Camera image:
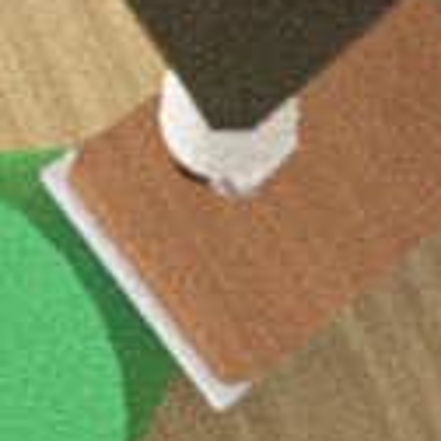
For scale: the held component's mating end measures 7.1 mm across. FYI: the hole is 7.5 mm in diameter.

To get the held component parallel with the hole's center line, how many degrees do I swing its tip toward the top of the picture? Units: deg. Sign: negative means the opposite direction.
3

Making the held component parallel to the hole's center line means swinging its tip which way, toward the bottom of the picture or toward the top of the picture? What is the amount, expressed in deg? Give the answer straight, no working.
3 degrees up

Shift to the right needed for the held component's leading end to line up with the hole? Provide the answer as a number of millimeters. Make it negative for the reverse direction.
-2.6

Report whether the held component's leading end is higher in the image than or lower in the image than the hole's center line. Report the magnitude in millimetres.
4.4 mm lower

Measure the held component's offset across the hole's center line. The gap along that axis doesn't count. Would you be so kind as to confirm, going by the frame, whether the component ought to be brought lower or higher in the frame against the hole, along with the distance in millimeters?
Higher, 4.4 mm

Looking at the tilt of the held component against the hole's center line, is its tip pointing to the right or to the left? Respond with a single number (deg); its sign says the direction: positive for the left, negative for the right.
-19

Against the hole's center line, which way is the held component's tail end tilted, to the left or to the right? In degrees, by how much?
19 degrees left

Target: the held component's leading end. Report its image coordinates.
(236, 173)

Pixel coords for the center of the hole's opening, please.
(201, 159)

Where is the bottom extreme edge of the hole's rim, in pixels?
(201, 184)

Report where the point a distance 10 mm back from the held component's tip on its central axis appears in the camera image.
(233, 149)

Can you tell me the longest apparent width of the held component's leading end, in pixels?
52

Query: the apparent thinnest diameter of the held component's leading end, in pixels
49

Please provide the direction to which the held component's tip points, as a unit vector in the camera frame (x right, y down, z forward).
[0.07, 0.25, 0.96]

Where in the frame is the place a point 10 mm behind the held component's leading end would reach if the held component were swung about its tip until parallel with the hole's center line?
(259, 153)

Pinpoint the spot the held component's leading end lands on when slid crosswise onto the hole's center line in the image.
(218, 141)

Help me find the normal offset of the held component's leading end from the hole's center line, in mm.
5.1
